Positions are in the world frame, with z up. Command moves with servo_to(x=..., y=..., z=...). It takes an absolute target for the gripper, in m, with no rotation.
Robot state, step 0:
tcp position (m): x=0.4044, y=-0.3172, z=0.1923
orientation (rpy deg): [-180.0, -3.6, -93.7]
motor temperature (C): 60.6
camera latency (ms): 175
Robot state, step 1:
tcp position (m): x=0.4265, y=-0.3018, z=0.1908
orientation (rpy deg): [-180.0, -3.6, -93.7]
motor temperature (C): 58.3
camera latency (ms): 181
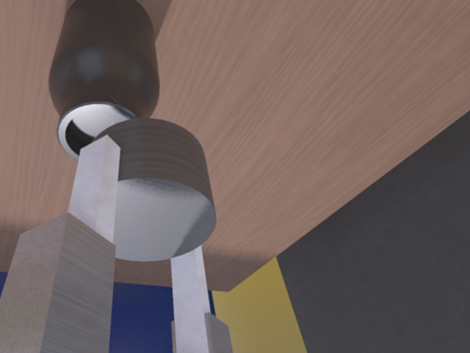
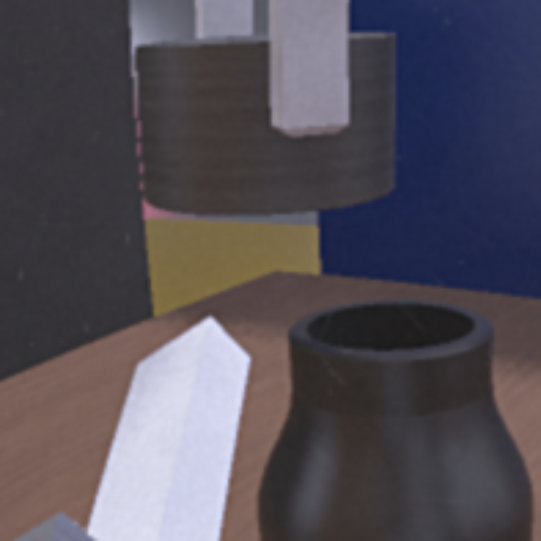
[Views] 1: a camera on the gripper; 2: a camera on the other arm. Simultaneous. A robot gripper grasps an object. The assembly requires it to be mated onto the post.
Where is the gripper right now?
x=0.4265, y=-0.3018, z=0.1908
